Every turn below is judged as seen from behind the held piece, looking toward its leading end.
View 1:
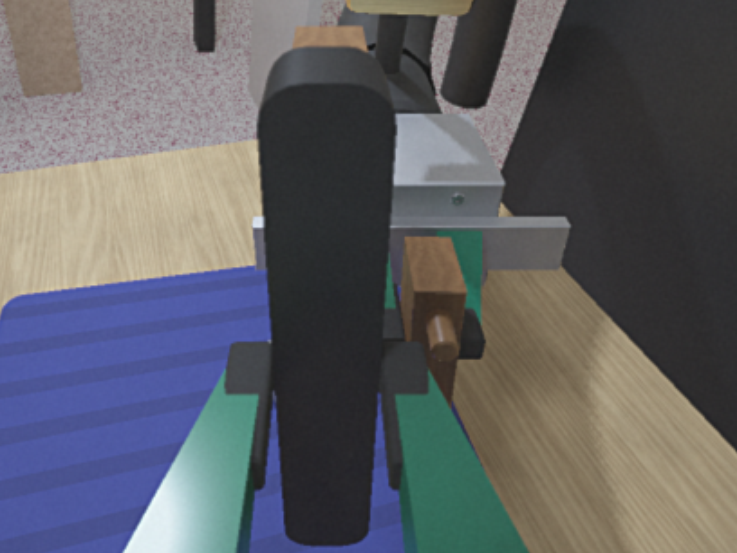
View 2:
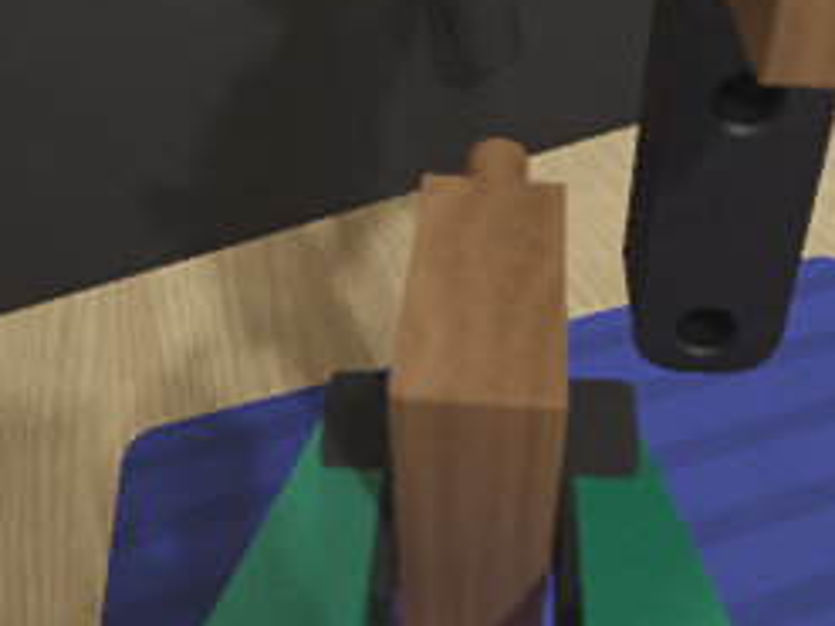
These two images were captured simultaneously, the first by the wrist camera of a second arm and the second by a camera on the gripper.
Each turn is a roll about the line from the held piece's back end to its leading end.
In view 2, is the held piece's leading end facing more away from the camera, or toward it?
away
